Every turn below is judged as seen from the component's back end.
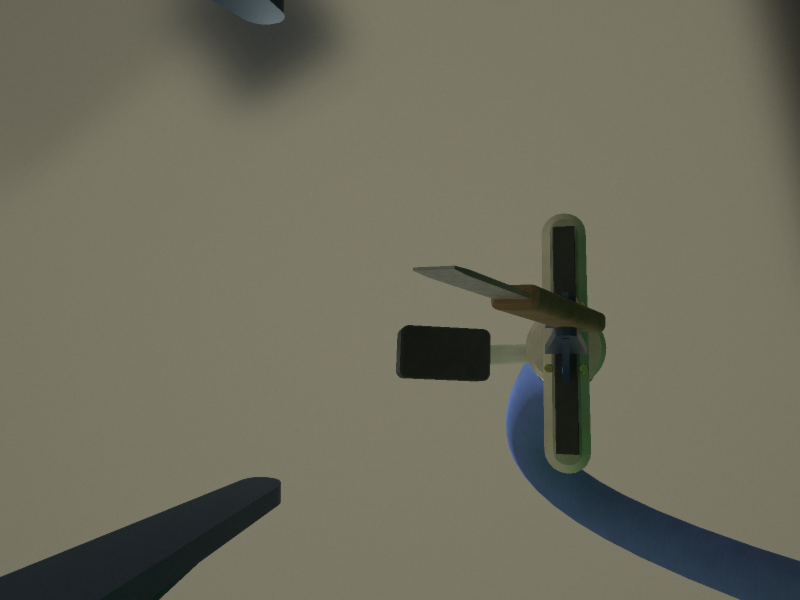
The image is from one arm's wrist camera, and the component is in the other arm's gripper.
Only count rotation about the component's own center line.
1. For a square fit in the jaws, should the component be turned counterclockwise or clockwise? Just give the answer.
clockwise
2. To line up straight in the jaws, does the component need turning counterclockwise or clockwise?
clockwise
